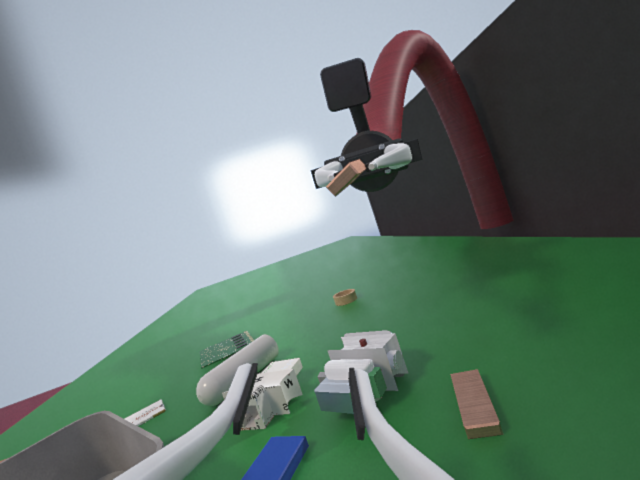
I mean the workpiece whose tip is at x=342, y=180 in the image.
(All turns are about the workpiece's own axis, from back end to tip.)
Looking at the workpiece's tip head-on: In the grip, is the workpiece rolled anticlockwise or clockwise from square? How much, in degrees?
29 degrees anticlockwise

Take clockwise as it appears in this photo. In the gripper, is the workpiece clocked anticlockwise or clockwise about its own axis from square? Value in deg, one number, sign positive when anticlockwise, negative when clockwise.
29

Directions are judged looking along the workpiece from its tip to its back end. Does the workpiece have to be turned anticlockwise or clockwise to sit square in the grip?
Clockwise

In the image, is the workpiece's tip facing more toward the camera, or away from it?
Toward

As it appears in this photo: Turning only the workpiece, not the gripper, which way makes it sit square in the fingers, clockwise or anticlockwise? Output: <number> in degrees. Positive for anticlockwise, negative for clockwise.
-29
